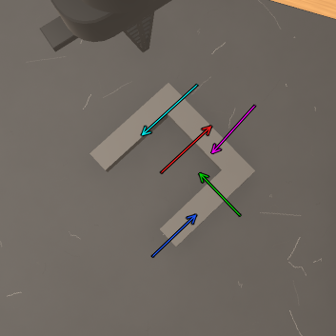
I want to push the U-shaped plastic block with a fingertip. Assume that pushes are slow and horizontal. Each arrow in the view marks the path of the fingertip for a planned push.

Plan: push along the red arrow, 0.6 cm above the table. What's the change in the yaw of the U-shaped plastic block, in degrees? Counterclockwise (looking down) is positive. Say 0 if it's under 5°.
0
